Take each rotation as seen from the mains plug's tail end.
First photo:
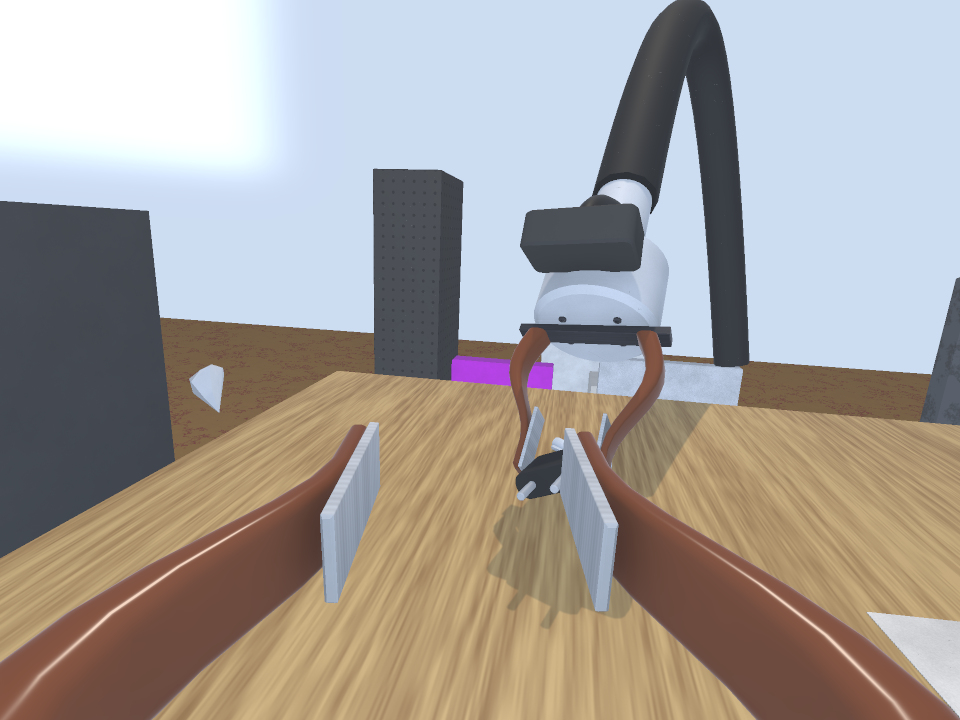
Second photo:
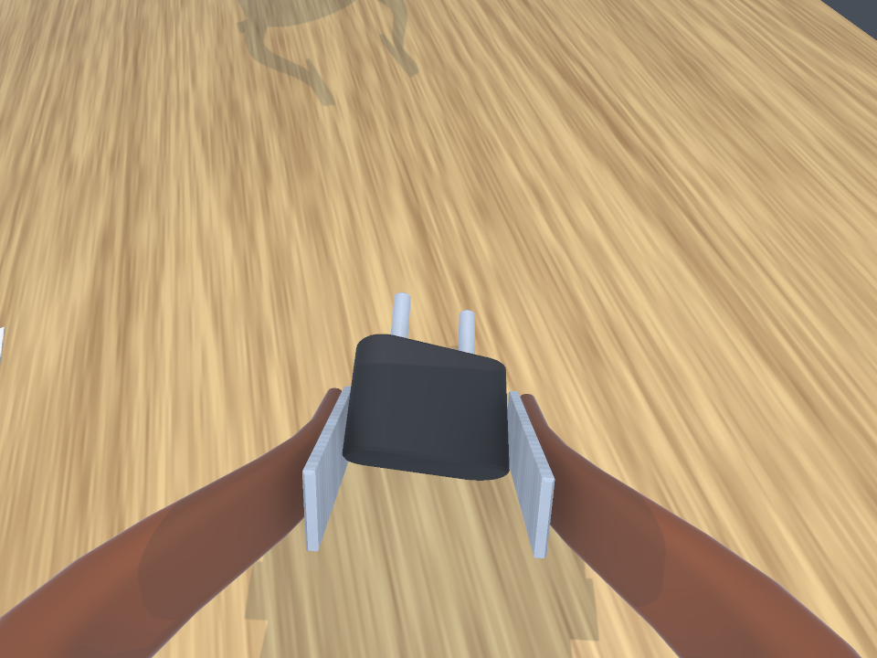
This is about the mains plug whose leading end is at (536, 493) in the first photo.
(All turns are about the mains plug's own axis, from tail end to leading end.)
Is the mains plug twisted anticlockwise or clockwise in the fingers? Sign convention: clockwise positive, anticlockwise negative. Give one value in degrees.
22
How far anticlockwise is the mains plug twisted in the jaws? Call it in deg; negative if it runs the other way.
-22
